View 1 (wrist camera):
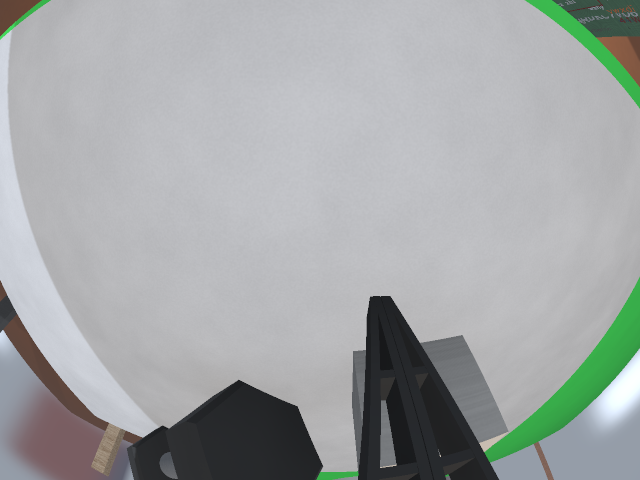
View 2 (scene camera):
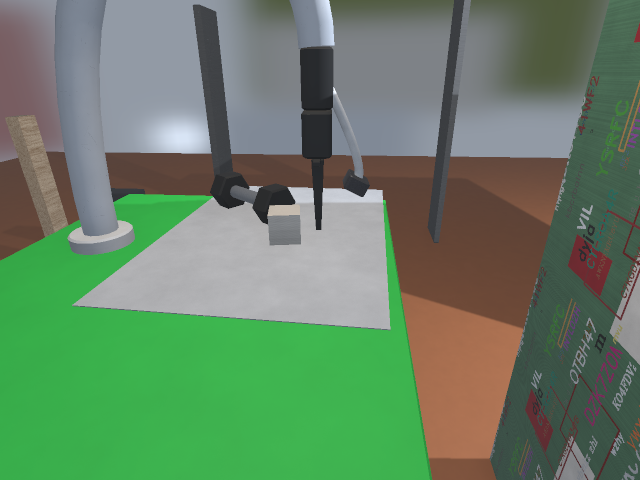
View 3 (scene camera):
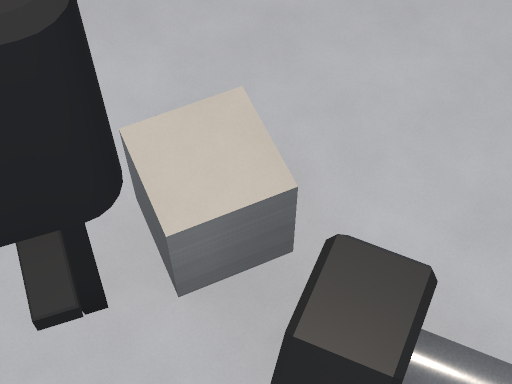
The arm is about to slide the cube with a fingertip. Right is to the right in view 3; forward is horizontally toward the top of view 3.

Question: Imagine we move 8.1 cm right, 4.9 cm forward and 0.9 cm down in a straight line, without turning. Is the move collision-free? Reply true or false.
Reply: false
